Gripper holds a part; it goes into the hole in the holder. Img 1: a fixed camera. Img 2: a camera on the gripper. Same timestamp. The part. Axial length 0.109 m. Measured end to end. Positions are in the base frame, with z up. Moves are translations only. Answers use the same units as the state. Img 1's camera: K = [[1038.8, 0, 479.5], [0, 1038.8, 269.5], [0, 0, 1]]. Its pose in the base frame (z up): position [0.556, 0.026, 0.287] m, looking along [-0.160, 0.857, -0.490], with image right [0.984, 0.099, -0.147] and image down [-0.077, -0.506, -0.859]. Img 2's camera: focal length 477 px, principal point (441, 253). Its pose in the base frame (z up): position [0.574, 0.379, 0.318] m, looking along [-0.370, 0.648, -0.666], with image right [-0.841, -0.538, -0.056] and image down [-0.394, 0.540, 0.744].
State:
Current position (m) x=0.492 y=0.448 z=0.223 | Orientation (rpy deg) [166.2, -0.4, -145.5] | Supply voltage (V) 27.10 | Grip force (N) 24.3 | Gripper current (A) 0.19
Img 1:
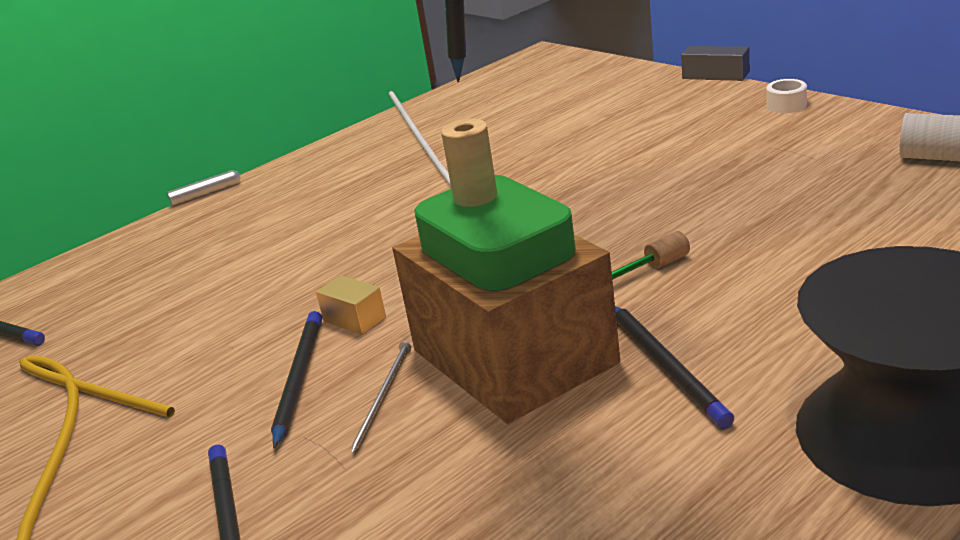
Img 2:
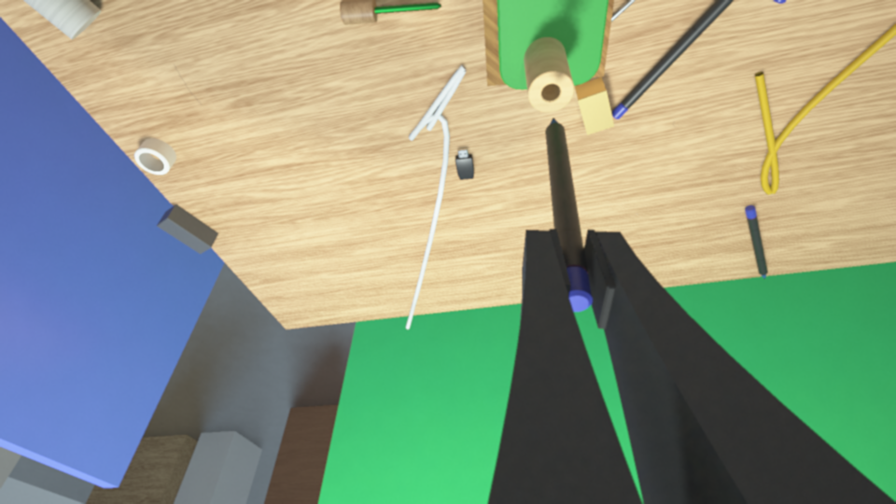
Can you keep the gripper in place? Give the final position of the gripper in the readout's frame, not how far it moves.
x=0.492 y=0.448 z=0.223
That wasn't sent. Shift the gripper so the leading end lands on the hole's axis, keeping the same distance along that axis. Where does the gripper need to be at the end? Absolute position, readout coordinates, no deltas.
x=0.491 y=0.447 z=0.223
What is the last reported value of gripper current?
0.19 A
